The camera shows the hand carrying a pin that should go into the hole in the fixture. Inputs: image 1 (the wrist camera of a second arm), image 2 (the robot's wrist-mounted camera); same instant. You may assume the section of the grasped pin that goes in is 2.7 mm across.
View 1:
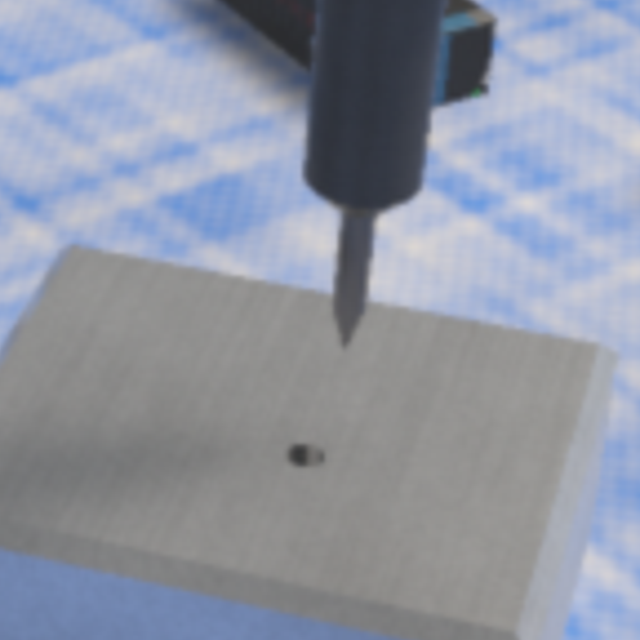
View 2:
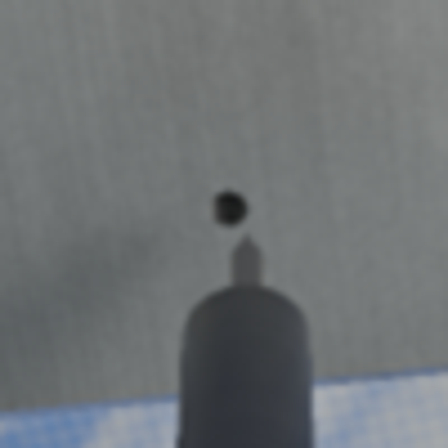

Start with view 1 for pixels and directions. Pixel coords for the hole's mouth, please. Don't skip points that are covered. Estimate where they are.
x=305, y=455

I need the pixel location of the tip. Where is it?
x=344, y=347

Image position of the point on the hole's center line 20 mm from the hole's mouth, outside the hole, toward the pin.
x=323, y=240

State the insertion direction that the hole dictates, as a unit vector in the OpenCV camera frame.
[0.01, 0.83, 0.55]

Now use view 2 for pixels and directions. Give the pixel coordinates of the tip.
x=247, y=235

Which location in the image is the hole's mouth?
x=228, y=209

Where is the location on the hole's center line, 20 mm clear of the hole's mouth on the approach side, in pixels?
x=220, y=332

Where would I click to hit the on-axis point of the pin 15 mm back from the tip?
x=246, y=337

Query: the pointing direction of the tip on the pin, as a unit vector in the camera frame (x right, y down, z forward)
[0.06, -0.58, 0.81]

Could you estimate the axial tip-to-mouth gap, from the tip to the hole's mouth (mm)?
9.4

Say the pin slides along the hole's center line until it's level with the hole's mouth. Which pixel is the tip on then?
x=250, y=181

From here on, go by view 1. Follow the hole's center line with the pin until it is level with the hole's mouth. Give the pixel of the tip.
x=335, y=445

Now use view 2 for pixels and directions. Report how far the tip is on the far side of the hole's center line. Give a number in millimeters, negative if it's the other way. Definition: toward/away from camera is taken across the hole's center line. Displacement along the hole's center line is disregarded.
-2.5

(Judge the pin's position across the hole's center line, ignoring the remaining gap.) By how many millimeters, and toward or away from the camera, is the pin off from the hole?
2.5 mm toward the camera.

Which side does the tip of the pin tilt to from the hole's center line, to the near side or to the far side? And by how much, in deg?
1° to the near side

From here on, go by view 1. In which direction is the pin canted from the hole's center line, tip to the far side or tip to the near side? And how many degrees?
2° to the far side

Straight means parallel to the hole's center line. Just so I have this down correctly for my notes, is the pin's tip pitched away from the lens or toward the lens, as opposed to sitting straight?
Away
